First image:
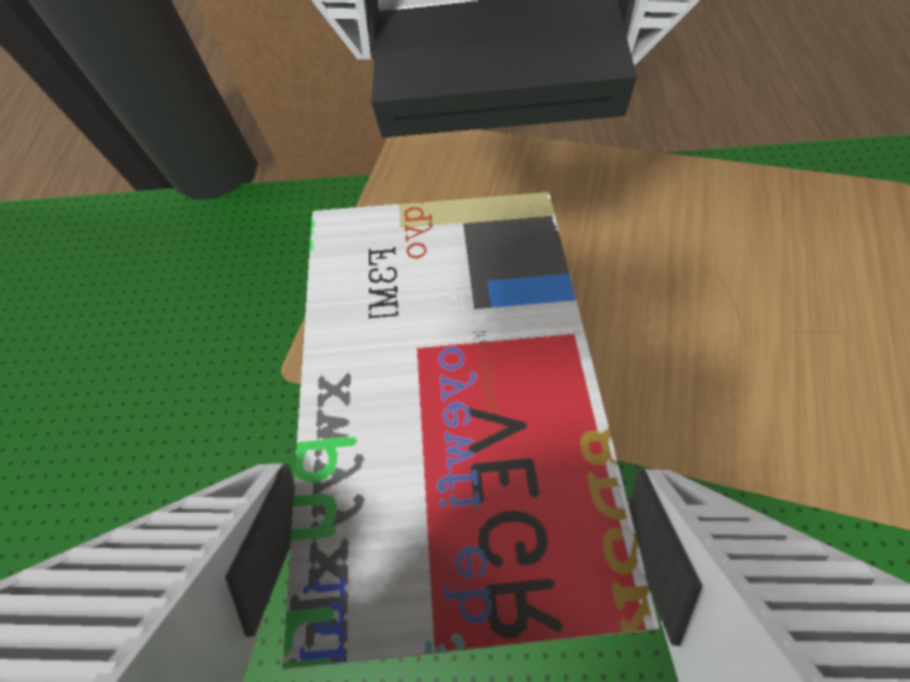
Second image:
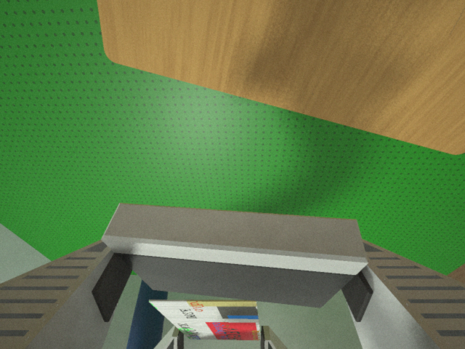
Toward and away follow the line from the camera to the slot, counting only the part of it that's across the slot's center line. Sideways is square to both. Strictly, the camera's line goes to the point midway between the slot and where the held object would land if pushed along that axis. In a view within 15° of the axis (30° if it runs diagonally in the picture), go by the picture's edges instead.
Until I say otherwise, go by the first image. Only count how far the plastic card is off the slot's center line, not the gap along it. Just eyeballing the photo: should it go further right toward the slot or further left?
It should go further right.
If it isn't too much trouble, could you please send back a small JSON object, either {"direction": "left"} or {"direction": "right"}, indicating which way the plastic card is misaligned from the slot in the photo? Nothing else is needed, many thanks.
{"direction": "left"}
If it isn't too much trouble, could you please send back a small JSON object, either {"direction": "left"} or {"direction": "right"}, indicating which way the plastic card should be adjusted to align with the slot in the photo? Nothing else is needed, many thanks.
{"direction": "right"}
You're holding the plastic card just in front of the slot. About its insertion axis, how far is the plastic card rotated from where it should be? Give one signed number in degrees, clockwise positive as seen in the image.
+4°
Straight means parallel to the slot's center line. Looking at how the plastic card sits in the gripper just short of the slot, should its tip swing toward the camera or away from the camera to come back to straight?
Its tip should swing 4° toward the camera.
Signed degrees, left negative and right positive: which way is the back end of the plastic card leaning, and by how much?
+4°
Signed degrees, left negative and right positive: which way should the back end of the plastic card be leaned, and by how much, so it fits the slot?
-4°
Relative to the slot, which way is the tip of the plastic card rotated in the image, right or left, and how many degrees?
Left, 4 degrees
